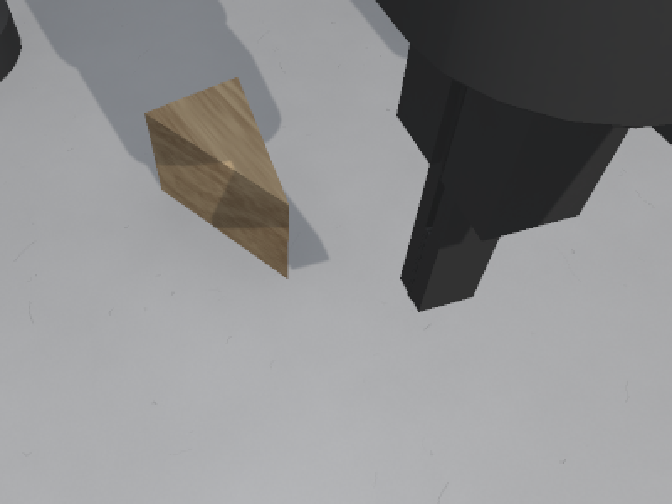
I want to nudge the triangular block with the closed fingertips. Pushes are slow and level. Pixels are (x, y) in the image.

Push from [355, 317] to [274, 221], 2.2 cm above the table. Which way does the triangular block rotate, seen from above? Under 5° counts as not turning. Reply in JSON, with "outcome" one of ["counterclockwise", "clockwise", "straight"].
{"outcome": "straight"}
